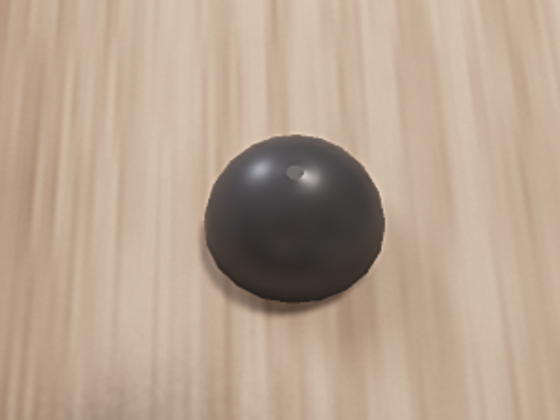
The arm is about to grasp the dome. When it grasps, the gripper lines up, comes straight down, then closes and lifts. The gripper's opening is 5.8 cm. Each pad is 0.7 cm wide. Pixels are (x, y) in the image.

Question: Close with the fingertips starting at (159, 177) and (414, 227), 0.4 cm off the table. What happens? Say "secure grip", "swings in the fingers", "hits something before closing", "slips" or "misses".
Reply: secure grip
